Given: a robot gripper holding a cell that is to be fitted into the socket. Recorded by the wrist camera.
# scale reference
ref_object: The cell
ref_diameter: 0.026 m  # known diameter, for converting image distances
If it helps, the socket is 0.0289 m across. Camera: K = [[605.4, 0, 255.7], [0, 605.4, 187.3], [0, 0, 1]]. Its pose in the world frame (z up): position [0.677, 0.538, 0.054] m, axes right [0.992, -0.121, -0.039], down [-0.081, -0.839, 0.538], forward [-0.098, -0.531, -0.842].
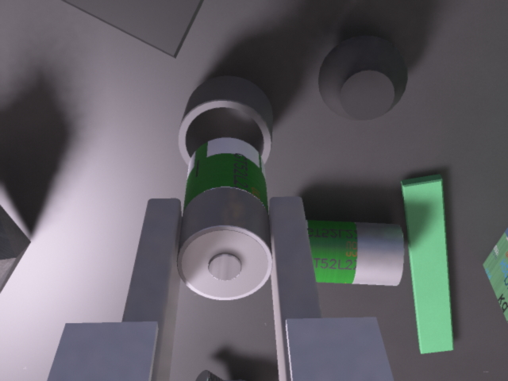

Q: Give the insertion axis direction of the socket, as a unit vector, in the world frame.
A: [0.00, 0.00, -1.00]
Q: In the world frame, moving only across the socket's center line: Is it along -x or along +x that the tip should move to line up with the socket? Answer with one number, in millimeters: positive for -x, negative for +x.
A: 2.1
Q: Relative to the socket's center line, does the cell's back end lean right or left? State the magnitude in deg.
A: right, 4°
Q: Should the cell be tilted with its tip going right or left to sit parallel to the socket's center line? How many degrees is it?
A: right, 4°
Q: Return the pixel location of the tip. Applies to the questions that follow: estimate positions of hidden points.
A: (226, 171)
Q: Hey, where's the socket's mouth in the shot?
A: (224, 143)
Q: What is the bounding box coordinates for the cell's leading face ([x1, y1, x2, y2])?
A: [188, 137, 264, 202]
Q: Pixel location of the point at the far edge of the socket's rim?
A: (219, 176)
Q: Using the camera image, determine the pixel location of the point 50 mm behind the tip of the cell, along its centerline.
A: (224, 265)
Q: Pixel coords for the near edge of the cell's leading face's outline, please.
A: (232, 137)
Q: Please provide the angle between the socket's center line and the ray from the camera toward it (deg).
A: 29°
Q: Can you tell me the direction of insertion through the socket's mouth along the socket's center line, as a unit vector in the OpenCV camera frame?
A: [0.04, -0.54, 0.84]
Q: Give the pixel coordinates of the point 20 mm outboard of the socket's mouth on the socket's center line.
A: (219, 171)
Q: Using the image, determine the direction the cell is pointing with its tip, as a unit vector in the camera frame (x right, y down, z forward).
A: [-0.03, -0.53, 0.85]
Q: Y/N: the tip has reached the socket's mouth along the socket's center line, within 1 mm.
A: no
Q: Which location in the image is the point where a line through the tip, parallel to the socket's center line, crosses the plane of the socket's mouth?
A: (230, 145)
